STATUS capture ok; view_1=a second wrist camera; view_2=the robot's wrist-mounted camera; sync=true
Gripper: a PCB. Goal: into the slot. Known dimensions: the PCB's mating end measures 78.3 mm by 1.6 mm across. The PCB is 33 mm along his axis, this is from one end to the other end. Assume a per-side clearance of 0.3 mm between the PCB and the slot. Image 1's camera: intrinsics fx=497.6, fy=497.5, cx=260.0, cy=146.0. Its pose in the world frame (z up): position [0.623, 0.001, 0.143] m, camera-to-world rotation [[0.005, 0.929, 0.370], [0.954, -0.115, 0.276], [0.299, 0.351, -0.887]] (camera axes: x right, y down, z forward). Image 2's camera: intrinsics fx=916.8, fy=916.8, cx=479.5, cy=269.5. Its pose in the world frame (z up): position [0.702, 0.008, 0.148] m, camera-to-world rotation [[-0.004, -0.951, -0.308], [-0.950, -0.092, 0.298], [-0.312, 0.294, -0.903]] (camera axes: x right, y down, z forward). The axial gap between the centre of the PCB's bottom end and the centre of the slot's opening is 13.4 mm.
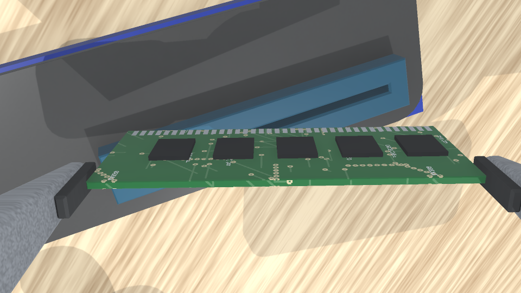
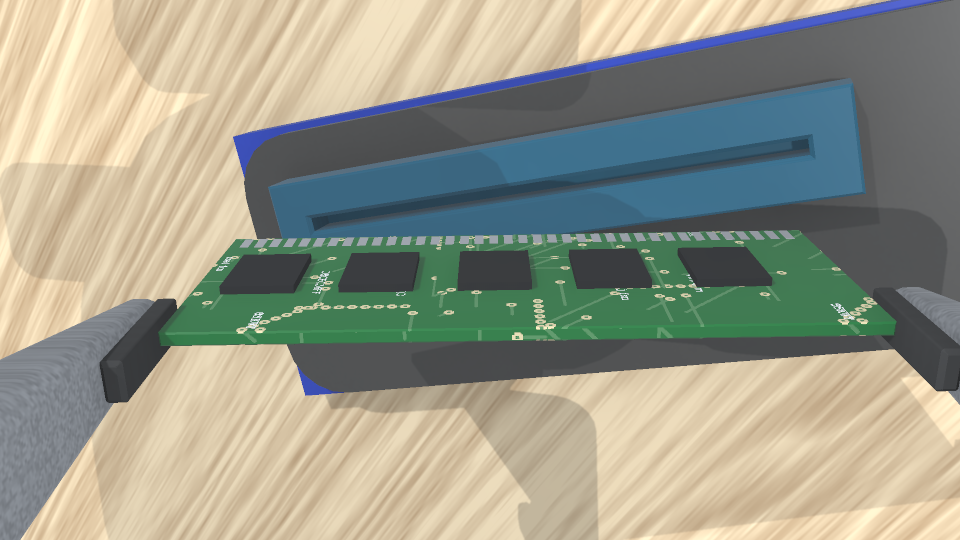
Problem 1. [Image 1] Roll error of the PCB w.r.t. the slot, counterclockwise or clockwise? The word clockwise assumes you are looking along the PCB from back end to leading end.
Clockwise
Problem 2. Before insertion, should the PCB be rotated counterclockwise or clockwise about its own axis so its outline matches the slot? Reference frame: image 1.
Counterclockwise
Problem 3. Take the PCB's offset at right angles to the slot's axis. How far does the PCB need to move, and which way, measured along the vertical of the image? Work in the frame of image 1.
4.0 mm toward the bottom
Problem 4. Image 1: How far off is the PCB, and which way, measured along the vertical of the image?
4.0 mm toward the top
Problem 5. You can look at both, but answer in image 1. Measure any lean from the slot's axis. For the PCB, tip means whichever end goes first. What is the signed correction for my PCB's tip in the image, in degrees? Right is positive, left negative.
-18°
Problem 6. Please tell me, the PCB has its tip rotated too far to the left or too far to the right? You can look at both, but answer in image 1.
Too far to the right.
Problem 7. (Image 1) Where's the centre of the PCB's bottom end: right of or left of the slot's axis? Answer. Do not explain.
Left
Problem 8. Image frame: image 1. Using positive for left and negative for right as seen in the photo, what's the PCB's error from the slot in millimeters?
+1.0 mm
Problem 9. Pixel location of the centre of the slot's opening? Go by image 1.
[267, 128]
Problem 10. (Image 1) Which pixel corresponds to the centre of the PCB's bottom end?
[280, 131]
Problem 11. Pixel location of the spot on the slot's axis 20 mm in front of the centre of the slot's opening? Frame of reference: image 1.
[292, 154]
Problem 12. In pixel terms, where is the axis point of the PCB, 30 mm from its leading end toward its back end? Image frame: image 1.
[284, 177]
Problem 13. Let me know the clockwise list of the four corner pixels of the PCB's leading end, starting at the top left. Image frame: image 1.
[135, 130], [426, 125], [425, 131], [135, 136]
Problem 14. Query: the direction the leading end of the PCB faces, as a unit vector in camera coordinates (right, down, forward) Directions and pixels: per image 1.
[0.01, -0.34, 0.94]
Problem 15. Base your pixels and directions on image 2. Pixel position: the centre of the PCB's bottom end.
[516, 239]
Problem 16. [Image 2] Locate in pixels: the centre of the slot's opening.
[534, 190]
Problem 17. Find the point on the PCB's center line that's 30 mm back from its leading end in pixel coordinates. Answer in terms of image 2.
[524, 324]
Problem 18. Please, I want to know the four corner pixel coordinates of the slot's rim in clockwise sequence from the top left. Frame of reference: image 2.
[315, 218], [799, 140], [801, 157], [318, 231]
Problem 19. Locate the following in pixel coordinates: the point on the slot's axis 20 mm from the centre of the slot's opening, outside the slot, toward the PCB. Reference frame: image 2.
[495, 223]
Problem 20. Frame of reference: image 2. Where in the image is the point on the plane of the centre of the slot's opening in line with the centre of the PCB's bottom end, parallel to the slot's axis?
[540, 216]
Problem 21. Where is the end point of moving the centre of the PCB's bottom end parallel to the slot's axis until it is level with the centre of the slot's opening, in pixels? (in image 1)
[264, 115]
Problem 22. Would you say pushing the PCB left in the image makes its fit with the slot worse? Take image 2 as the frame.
No
